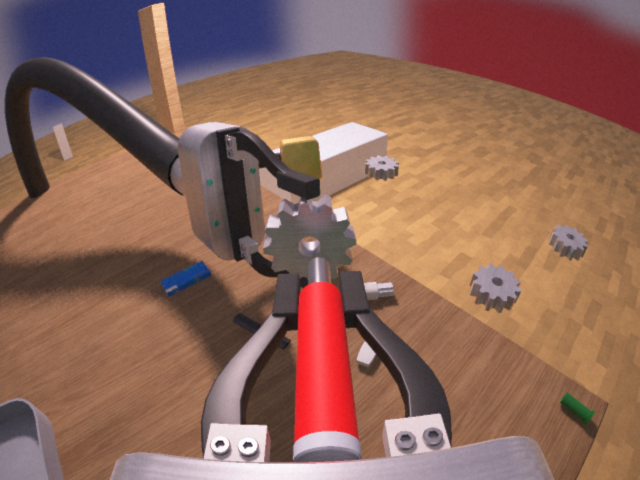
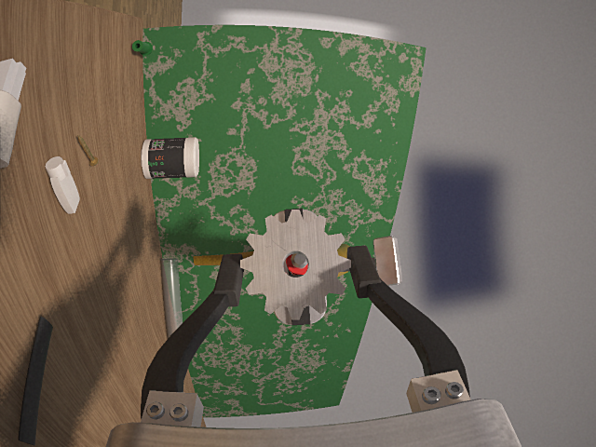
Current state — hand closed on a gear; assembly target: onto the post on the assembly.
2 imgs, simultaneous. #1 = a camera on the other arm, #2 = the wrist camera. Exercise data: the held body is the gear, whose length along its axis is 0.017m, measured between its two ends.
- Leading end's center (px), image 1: (309,246)
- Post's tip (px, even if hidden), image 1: (318,264)
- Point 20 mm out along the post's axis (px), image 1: (318,245)
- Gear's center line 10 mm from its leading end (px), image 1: (309,238)
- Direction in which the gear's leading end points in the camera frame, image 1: [0.02, 0.46, -0.89]
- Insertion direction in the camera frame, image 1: [0.02, 0.47, -0.88]
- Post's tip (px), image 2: (299,259)
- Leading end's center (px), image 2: (295,265)
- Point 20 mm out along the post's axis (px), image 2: (300,256)
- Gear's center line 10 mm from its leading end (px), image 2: (295,264)
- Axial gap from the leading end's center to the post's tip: 23.8 mm
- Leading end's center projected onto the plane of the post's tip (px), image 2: (295,267)
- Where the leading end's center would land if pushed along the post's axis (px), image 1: (309,269)
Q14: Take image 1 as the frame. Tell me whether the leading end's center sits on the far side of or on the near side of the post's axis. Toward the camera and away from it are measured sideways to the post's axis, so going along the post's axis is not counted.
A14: Far side
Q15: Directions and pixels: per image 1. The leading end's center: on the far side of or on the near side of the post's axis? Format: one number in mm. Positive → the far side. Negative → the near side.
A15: 2.9
